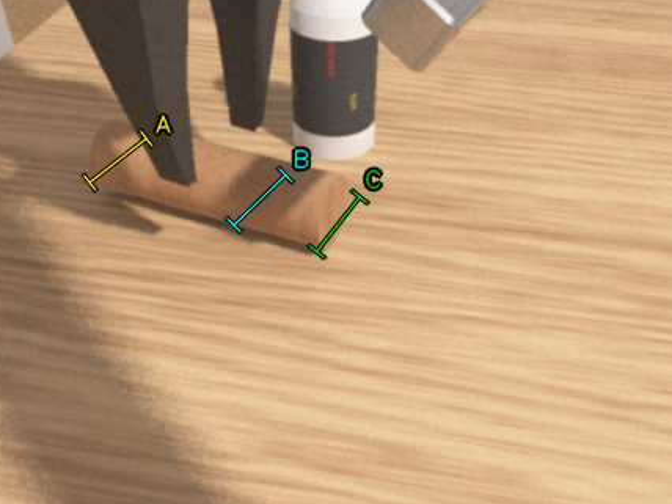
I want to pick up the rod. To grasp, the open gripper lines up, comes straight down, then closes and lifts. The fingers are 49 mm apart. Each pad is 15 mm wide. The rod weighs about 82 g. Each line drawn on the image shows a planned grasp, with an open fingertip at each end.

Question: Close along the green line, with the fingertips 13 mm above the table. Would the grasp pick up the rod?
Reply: Yes
